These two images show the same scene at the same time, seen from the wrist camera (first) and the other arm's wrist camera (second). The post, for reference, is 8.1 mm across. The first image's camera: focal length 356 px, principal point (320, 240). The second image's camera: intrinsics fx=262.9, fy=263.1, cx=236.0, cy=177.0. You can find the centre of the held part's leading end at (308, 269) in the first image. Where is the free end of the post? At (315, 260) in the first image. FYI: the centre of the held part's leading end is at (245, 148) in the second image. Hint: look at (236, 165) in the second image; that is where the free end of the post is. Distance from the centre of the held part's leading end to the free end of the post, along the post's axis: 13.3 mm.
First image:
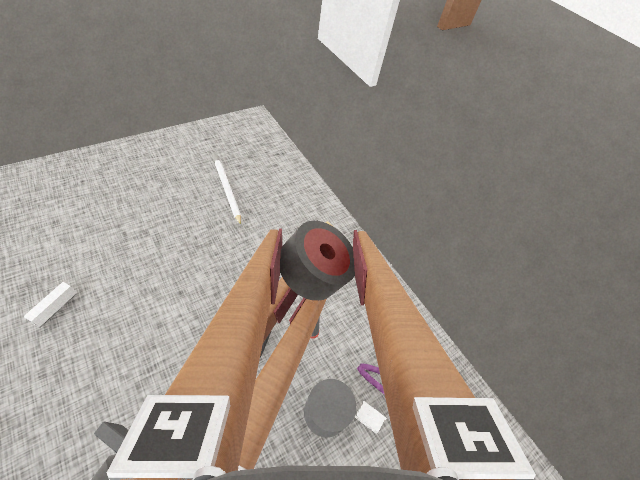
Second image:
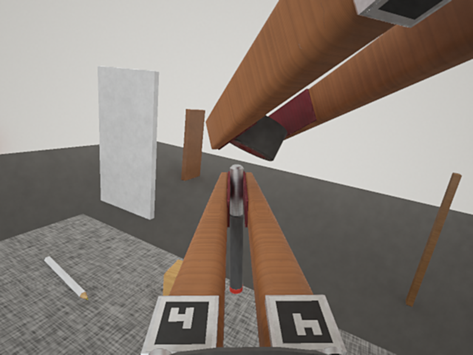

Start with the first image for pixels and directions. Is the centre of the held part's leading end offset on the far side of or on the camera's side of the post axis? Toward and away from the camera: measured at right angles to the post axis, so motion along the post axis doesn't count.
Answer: Camera's side

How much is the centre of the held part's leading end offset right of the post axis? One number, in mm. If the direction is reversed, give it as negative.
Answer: -3.5

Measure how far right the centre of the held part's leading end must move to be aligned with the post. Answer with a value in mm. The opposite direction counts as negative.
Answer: 3.5

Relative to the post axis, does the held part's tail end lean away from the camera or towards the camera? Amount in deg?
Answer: 0°

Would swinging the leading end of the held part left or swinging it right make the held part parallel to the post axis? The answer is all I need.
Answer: Right

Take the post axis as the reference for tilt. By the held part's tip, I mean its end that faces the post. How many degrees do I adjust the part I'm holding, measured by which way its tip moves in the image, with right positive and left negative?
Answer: 30°

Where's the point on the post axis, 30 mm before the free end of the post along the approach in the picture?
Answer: (316, 222)

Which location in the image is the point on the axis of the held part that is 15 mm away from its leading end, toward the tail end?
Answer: (324, 253)

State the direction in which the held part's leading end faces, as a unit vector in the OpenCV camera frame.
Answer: [-0.53, 0.53, 0.66]

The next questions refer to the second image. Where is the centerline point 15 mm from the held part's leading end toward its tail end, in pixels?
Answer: (257, 124)

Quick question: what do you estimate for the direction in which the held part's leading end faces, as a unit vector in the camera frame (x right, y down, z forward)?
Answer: [-0.44, 0.90, 0.00]

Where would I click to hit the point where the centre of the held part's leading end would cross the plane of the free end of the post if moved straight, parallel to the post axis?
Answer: (245, 172)

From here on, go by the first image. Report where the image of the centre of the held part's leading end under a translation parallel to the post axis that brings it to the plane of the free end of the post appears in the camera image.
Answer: (307, 284)

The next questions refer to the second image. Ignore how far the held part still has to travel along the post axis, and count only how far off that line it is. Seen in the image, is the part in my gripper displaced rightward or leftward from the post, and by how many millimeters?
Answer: Rightward, 5.0 mm

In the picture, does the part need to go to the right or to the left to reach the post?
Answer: It needs to go to the left.

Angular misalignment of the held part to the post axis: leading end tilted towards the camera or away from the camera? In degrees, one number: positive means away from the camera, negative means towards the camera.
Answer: -17

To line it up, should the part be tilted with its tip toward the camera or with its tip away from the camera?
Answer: Tilt it 17° with its tip away from the camera.
